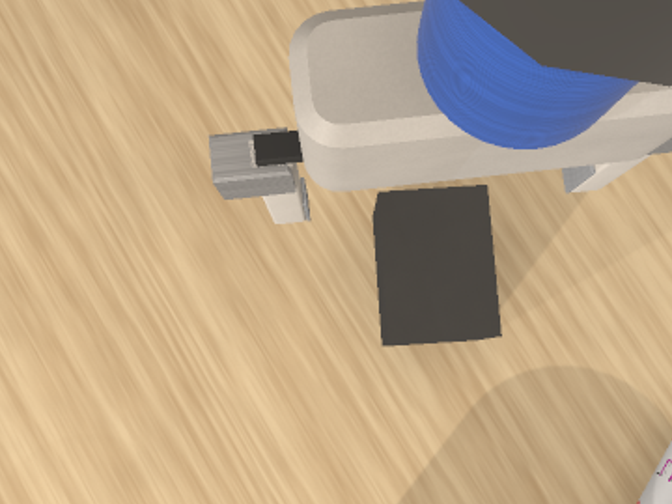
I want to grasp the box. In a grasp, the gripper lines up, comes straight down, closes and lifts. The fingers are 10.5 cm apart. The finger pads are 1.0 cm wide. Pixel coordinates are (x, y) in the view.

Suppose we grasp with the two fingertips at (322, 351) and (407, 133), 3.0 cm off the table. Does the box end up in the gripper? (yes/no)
no
